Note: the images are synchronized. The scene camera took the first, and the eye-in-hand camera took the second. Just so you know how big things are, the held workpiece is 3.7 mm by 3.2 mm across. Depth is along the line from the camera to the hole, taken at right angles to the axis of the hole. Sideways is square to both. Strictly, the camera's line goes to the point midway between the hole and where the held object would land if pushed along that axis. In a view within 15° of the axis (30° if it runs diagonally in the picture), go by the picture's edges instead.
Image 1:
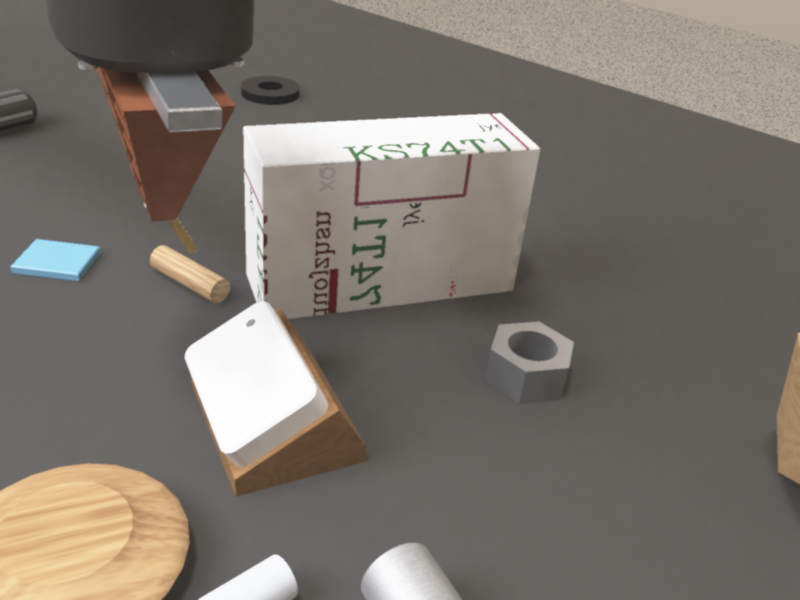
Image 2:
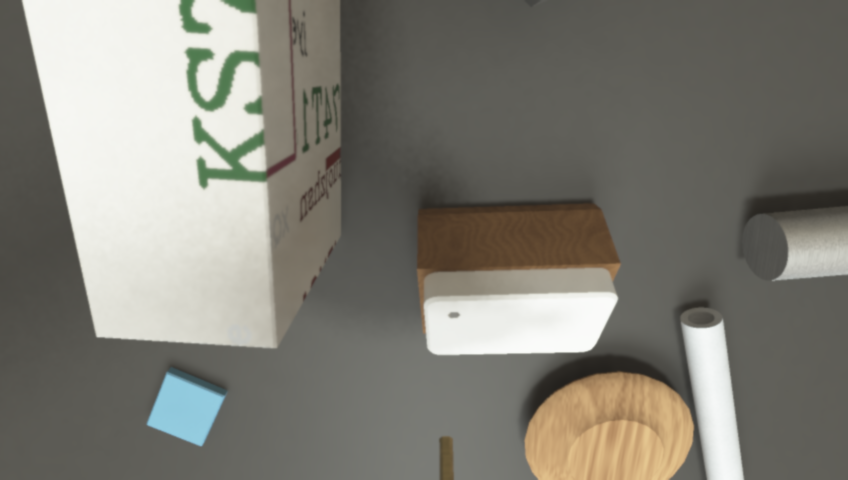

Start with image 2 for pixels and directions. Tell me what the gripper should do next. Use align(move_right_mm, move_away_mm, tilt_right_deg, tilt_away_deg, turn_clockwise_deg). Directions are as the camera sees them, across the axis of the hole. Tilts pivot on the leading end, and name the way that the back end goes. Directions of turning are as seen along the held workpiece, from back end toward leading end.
align(3.8, -0.6, 1, 3, 0)
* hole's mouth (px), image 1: [250, 322]
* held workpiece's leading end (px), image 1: [193, 250]
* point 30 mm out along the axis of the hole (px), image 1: [209, 270]
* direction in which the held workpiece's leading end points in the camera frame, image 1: [0.32, 0.68, 0.66]
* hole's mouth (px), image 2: [454, 315]
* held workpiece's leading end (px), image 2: [446, 437]
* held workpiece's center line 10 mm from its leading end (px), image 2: [446, 477]
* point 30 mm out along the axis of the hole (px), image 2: [458, 407]
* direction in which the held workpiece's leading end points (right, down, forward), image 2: [0.02, -0.72, 0.69]
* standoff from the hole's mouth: 37.9 mm
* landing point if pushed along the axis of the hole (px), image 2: [442, 316]
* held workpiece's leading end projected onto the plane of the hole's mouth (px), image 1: [246, 318]

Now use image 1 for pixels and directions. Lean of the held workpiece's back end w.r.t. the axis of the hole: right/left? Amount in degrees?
right, 3°
